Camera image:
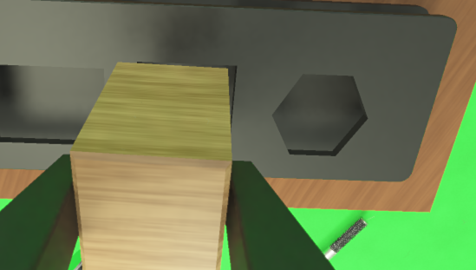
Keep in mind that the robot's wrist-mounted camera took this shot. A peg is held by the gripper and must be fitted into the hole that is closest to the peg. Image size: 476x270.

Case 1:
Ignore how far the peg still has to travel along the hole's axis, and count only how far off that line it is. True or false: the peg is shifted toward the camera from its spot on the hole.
True
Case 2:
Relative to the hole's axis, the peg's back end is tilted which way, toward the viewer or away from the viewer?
Away
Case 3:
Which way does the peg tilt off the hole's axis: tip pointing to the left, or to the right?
Right
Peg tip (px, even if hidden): (171, 115)
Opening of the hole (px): (185, 111)
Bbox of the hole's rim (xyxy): [136, 61, 237, 157]
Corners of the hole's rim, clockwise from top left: (136, 61), (237, 65), (228, 157), (137, 153)
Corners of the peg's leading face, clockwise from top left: (122, 64), (223, 70), (215, 160), (125, 154)
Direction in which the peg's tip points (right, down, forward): [0.06, -0.57, 0.82]
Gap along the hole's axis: 26.2 mm
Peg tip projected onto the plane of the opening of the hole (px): (172, 90)
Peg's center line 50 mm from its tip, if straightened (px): (168, 189)
